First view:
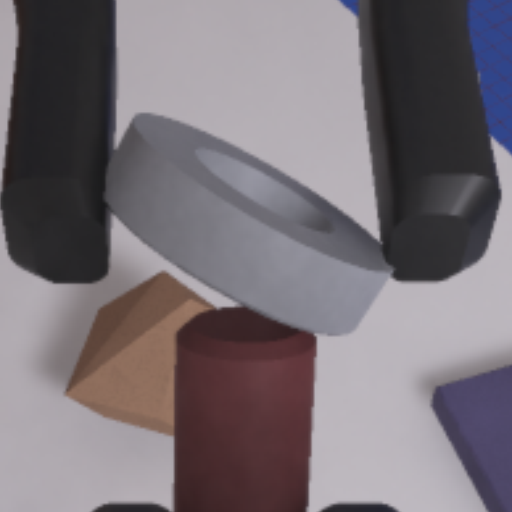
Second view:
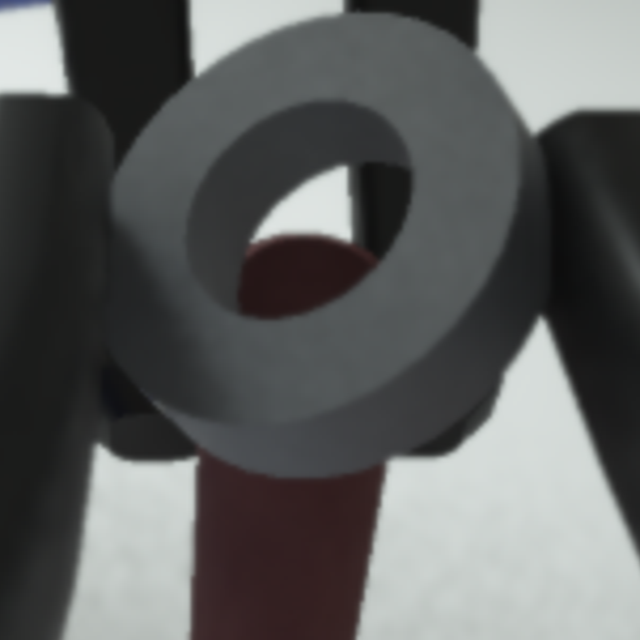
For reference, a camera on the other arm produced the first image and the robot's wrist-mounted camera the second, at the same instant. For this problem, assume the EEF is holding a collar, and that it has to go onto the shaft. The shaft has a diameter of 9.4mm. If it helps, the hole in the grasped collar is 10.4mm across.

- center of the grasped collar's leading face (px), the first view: (226, 254)
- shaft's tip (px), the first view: (246, 323)
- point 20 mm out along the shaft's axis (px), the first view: (256, 15)
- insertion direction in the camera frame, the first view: [0.00, 0.93, 0.36]
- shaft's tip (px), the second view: (307, 309)
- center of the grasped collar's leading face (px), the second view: (346, 266)
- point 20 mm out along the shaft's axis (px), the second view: (338, 24)
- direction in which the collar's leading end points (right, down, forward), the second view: [0.46, 0.60, 0.65]
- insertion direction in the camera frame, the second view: [-0.01, 0.66, 0.75]
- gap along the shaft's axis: 4.6 mm
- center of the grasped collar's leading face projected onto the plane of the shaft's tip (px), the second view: (339, 323)
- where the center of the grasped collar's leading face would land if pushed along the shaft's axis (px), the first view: (225, 320)
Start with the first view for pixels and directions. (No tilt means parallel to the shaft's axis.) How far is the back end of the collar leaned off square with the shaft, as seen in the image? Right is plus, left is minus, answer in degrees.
28.3°
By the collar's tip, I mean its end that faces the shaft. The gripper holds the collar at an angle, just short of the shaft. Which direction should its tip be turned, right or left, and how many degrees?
Right, 28.3 degrees
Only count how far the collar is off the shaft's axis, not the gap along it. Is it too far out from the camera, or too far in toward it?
Too far out from the camera, 0.6 mm.
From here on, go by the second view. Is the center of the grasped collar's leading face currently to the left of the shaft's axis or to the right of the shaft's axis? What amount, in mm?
right, 1.4 mm
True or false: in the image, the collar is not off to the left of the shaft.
True
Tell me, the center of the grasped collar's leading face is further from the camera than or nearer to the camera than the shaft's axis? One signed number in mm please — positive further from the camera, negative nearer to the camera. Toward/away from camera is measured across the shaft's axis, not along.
-0.5
